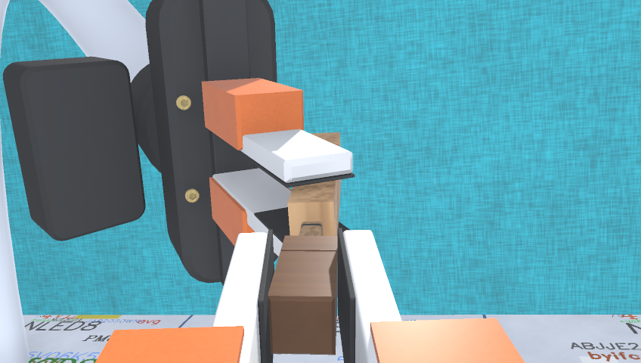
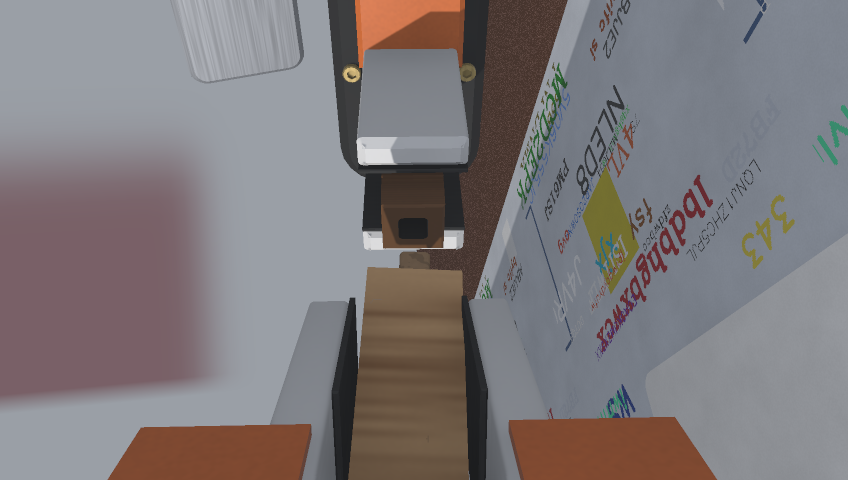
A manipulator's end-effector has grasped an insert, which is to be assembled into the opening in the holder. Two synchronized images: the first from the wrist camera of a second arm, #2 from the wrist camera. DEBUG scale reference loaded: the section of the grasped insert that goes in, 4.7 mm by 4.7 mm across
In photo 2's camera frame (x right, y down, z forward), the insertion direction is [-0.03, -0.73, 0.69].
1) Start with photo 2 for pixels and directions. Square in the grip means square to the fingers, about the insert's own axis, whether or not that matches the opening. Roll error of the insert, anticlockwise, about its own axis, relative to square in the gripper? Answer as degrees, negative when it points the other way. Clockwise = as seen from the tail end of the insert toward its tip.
-2
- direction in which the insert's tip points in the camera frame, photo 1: [-0.06, 0.34, -0.94]
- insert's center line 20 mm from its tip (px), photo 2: [411, 371]
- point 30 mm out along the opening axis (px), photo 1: [319, 206]
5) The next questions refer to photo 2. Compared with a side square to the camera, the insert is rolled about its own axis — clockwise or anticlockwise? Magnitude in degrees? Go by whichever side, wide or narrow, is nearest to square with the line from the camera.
1° clockwise
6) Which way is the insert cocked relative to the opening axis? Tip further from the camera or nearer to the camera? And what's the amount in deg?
0°
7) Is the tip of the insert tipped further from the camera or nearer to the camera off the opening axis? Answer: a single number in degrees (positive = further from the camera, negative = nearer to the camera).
0
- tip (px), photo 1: [310, 242]
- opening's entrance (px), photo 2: [413, 228]
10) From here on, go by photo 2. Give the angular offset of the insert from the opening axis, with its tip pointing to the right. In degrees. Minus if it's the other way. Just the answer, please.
2
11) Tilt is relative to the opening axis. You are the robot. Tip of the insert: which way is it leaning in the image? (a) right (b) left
a
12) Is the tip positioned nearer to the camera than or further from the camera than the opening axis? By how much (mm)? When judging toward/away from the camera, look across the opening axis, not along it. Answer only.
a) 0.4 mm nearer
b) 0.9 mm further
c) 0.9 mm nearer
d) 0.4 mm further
c
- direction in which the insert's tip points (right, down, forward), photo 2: [0.01, -0.73, 0.68]
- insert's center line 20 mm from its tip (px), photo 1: [316, 206]
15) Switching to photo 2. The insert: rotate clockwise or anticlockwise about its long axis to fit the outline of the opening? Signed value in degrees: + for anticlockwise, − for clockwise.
2
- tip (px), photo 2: [414, 261]
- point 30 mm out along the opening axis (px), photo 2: [416, 387]
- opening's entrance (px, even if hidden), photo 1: [312, 259]
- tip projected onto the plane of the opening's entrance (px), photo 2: [413, 224]
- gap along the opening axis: 8.0 mm
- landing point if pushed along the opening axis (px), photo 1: [307, 259]
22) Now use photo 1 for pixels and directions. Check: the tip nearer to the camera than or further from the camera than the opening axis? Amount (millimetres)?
0.2 mm further
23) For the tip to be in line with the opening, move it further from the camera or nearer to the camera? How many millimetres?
0.2 mm nearer
